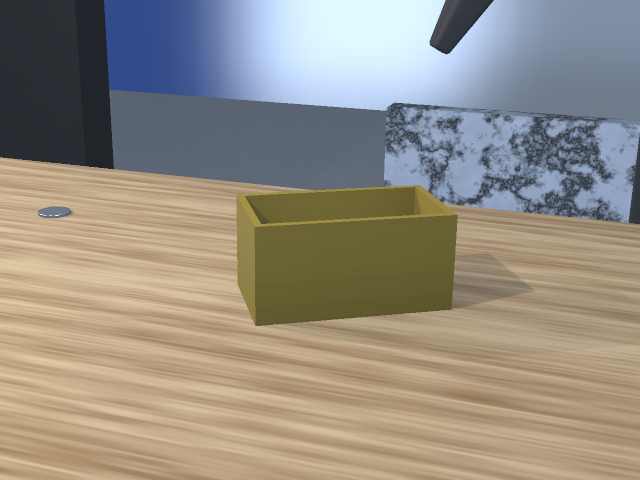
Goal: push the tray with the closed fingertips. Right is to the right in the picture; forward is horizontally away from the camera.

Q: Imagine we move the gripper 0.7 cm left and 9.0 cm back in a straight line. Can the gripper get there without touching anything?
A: Yes.
